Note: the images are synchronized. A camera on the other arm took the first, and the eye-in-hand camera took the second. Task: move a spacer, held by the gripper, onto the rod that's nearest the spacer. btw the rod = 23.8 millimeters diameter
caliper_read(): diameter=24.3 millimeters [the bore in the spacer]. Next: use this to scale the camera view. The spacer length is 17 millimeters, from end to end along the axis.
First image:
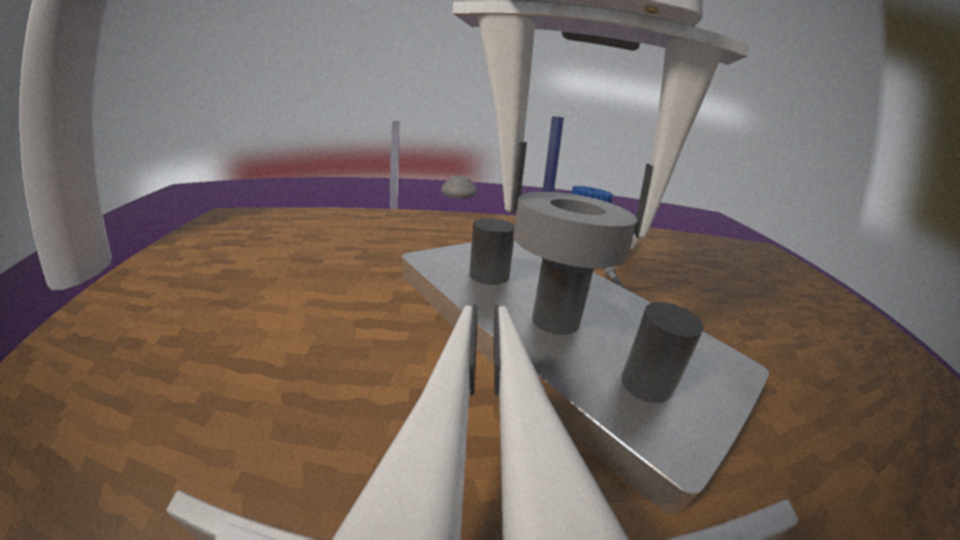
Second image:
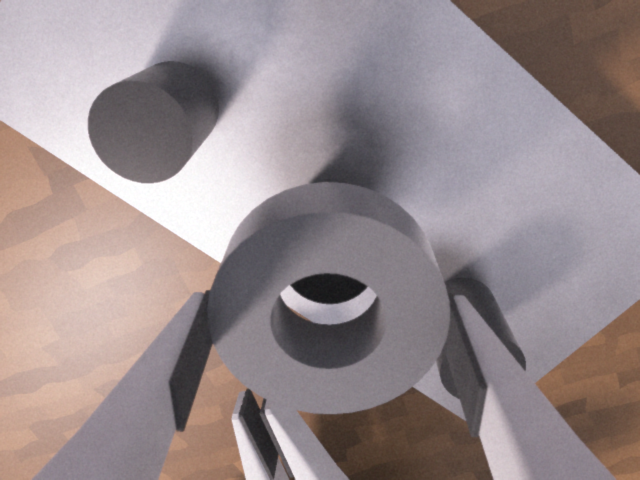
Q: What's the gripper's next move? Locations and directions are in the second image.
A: It's lined up and straight, so guide it straight on.
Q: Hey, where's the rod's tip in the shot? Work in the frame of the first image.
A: [568, 261]
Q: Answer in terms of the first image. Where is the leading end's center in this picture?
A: [571, 243]
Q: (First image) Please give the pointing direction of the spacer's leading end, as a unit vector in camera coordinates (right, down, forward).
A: [-0.09, 0.91, 0.42]
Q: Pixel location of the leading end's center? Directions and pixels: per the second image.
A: [328, 282]
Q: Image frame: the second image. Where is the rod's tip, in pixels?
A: [329, 264]
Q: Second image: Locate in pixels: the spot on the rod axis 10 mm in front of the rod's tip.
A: [329, 285]
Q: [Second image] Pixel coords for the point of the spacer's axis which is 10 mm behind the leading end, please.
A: [328, 305]
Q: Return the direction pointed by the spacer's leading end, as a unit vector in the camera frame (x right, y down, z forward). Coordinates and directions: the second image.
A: [0.02, -0.44, 0.90]
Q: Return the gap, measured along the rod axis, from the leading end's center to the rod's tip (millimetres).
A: 8
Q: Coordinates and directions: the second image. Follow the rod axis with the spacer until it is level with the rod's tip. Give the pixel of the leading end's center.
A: [328, 265]
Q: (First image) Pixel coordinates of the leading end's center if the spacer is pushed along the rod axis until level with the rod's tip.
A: [568, 261]
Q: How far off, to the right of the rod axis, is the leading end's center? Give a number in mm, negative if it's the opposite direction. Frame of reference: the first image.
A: 0
